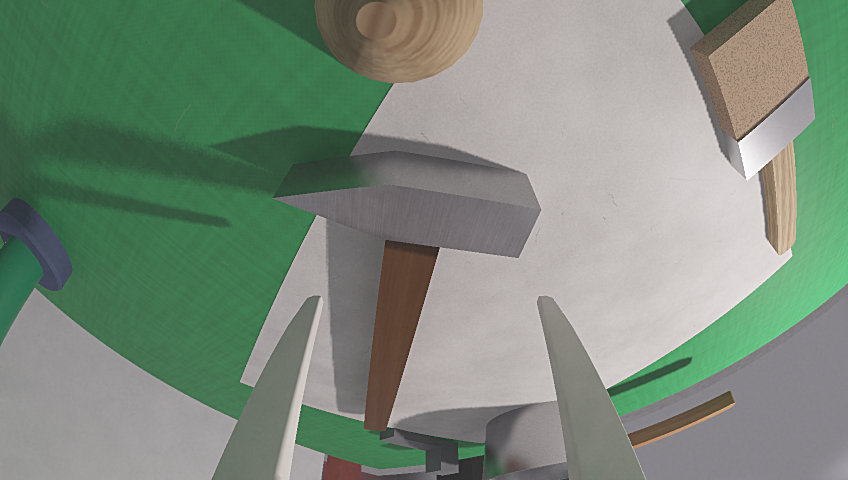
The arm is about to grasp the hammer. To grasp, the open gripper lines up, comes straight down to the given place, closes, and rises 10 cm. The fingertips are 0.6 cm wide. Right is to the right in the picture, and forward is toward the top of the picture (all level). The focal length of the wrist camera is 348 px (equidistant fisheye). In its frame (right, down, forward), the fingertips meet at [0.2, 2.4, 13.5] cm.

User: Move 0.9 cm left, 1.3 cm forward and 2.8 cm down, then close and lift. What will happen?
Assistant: It's held firmly, and lifts cleanly.

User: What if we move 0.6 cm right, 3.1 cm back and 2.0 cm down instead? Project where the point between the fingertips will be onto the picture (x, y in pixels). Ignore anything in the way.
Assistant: [441, 308]
